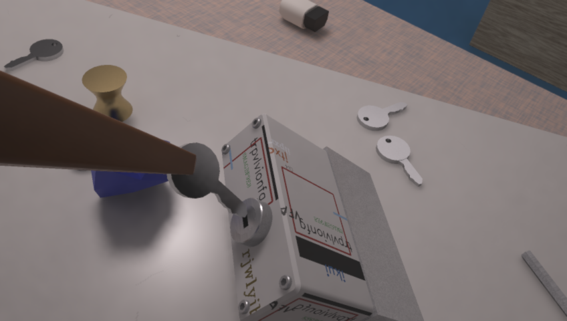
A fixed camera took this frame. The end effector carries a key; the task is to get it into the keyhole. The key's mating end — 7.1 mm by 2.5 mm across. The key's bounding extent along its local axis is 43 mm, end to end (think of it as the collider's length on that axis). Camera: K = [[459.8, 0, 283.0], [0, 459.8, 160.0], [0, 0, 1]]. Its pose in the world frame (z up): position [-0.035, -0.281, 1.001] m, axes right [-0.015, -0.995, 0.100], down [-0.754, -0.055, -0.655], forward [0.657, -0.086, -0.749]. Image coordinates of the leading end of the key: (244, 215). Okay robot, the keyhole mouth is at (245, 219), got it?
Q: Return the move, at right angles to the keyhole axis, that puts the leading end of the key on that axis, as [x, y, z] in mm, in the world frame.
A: [-1.9, 0.0, -0.3]
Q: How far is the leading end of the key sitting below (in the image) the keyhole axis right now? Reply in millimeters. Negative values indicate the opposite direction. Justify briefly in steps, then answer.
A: Tip at (244, 215), keyhole at (245, 219)
Gap along the axis ≈ 0.5 mm
Pushed straight in, it lands at (245, 215)
Its miss has a component of 3.9 px up in the image
Scale that way ≈ 2.33 px/mm
Offset = 3.9 / 2.33 = 1.7 mm
So: -1.7
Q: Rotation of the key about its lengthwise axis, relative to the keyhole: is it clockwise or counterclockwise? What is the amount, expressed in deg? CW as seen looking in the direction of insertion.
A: 35° clockwise
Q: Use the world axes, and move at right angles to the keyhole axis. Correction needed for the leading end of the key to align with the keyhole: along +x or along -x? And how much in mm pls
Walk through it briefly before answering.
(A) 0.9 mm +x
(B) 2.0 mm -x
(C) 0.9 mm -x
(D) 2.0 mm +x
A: Move down in the image ≈ 1.7 mm, along [-0.78, 0.33, -0.53]
Move farther from the camera ≈ -1.1 mm, along [0.61, 0.56, -0.55]
x: 1.7 × -0.78 + -1.1 × 0.61 = -2.0 mm
So: B
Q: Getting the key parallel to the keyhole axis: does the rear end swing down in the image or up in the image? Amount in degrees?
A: 16° down
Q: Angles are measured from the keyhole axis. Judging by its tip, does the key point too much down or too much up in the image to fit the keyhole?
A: down
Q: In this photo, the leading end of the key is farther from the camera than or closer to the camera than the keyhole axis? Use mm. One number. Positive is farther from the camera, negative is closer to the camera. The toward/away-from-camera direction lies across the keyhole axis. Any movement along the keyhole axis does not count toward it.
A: +1.1
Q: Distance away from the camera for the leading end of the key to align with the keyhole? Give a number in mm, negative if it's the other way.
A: -1.1
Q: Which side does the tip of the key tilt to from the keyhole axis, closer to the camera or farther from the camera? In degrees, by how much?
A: 4° closer
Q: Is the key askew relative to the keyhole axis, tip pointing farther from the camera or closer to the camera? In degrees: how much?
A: 4° closer
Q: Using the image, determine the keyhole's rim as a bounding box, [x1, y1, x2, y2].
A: [241, 210, 248, 228]
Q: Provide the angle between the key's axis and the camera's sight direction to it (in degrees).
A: 59
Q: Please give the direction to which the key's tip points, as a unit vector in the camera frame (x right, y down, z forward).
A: [0.60, 0.63, 0.50]
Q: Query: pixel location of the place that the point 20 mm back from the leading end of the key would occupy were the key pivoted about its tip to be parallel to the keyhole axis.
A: (208, 200)
